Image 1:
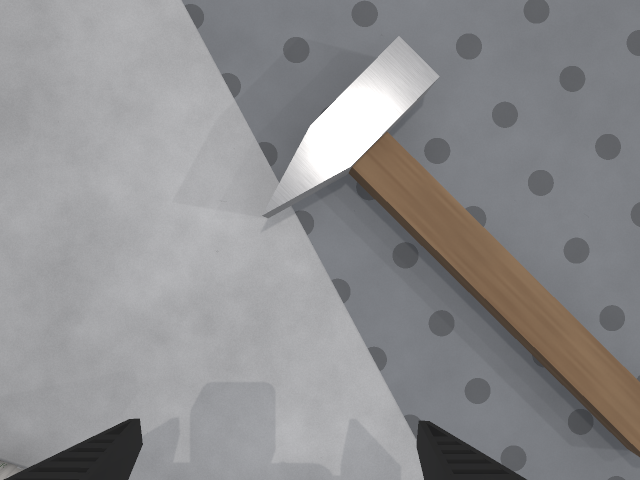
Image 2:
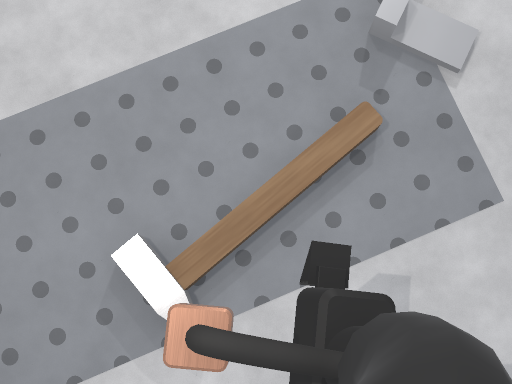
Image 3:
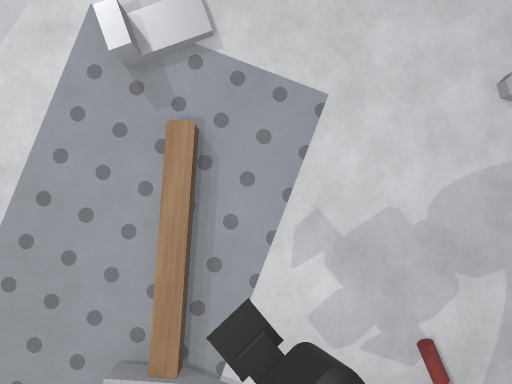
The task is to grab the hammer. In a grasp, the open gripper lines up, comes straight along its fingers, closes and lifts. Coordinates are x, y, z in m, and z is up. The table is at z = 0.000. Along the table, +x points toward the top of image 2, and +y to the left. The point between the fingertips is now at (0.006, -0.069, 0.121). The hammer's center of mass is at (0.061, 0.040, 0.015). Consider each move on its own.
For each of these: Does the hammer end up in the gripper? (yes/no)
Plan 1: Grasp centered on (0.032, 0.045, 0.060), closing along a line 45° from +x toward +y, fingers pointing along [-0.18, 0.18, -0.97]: no
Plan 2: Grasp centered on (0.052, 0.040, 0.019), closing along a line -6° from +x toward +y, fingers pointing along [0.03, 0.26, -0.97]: no
